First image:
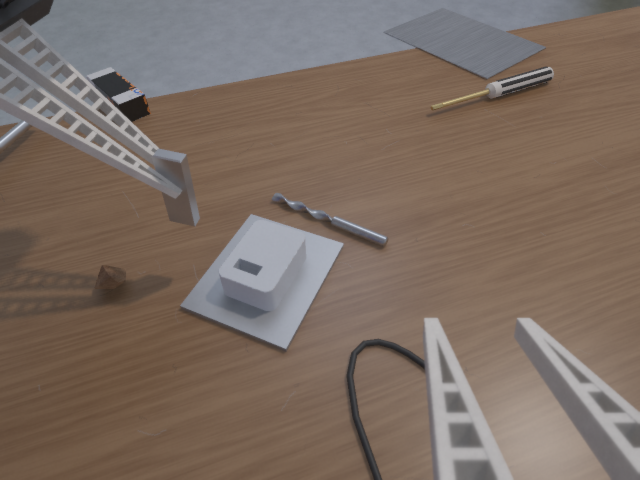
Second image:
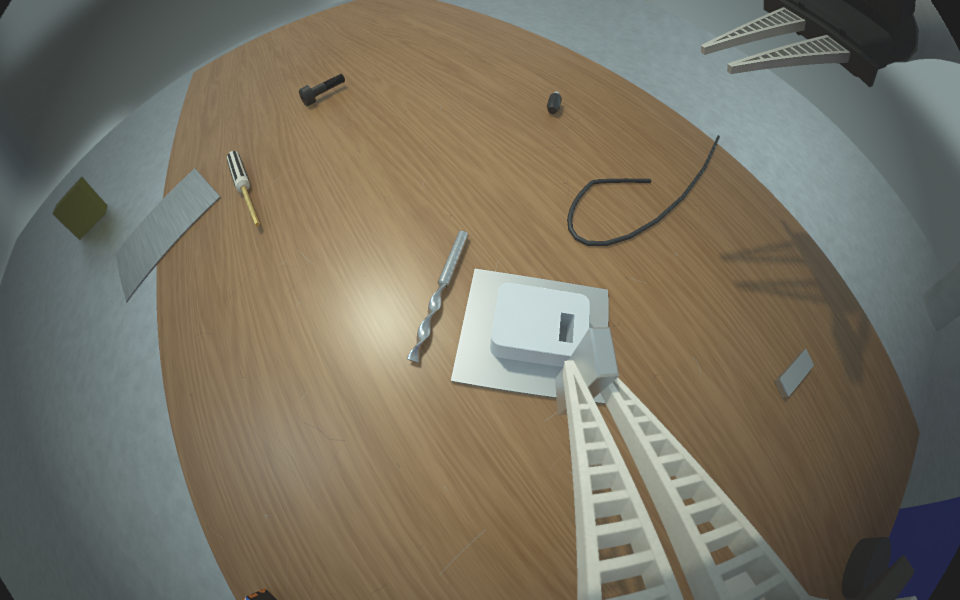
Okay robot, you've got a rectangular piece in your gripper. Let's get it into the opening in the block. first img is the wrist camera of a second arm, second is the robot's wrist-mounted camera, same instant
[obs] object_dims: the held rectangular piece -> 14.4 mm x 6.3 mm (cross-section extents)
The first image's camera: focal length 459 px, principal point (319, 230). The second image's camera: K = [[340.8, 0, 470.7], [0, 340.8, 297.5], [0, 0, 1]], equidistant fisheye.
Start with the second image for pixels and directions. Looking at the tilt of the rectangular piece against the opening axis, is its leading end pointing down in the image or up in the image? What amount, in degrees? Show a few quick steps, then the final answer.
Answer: Leading end at (564, 397)
30 mm back along its center line: (588, 370)
If it were straight, that would be at (587, 377)
The difference has a component of 7.5 px up in the image
At about 3.19 px/mm, that's 7.5 / 3.19 = 2.4 mm
Its tail end leans asin(2.4 / 30) = 5° that way, so its leading end points down in the image
Final answer: down, 5 deg
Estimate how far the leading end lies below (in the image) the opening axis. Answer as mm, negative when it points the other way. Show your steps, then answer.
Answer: Leading end at (564, 397), opening at (566, 327)
Gap along the axis ≈ 18.4 mm
Pushed straight in, it lands at (554, 405)
Its miss has a component of 77.6 px down in the image
Scale that way ≈ 2.13 px/mm
Offset = 77.6 / 2.13 = 36.4 mm
Final answer: 36.4
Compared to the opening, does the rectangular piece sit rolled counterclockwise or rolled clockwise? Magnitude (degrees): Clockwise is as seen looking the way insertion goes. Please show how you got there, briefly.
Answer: Across its leading end, its midline runs from (562, 381) to (565, 413)
Matched to the opening, that would run from (565, 381) to (562, 413)
So it's rolled about 11° counterclockwise
Final answer: counterclockwise, 11 deg
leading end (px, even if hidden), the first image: (185, 220)
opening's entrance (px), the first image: (247, 266)
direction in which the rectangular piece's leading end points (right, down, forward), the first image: [-0.05, 0.66, 0.75]
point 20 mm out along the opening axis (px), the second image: (577, 309)
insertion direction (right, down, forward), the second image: [0.02, 0.46, 0.89]
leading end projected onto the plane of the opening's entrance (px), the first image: (192, 243)
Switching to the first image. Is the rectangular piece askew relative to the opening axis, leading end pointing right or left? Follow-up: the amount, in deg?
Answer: left, 3 deg
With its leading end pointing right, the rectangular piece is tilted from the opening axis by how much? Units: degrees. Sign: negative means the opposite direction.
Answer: -3
